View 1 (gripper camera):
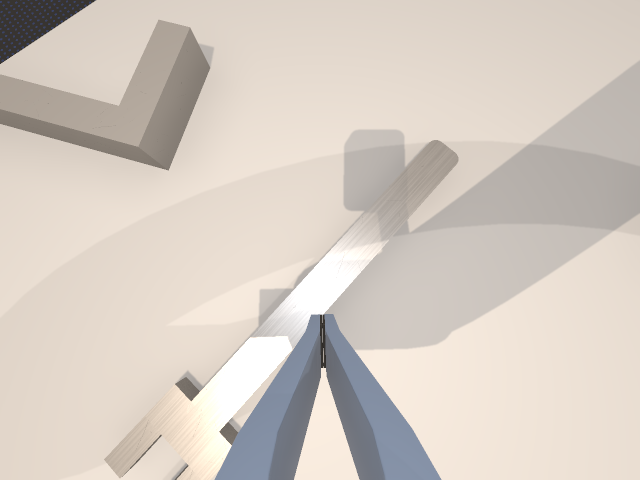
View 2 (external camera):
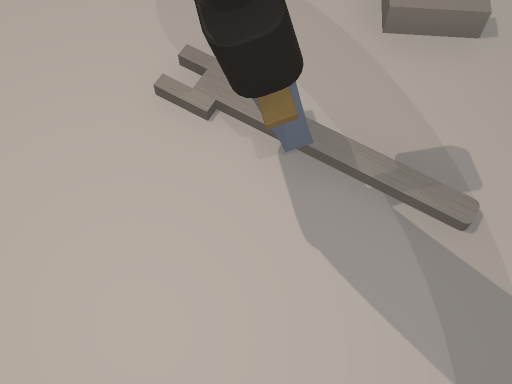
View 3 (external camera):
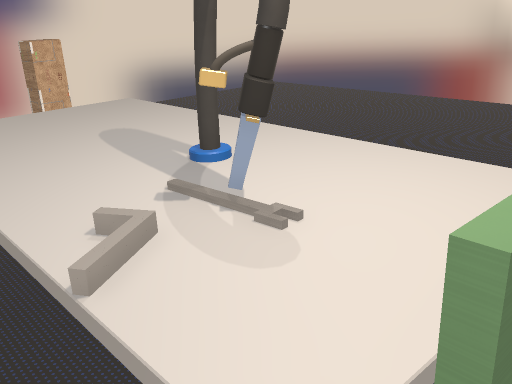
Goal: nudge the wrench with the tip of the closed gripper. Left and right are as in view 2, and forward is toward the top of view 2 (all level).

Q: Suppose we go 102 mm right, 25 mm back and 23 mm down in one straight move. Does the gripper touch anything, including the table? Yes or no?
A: Yes
